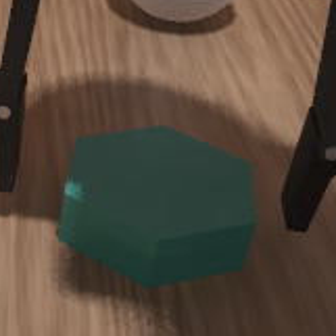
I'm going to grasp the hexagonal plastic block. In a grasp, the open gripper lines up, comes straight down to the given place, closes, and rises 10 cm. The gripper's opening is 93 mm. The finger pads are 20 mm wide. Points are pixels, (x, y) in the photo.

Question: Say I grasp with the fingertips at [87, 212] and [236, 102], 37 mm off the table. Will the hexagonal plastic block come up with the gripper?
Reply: No.
